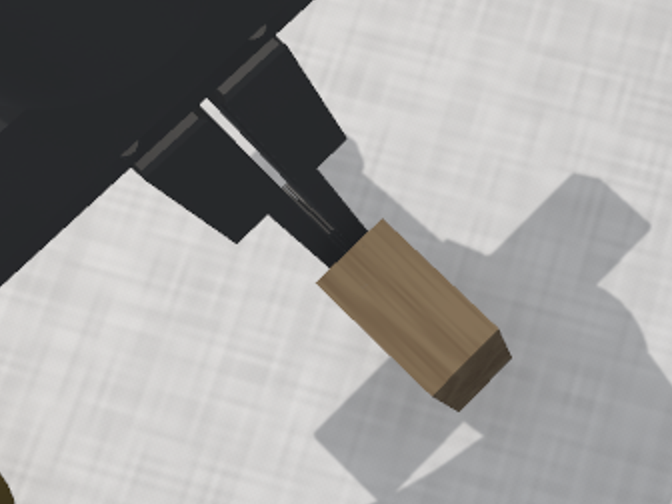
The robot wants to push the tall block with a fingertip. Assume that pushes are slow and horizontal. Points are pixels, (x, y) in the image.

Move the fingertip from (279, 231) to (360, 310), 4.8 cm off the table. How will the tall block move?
It slides, and turns counterclockwise by about 5° (seen from above).
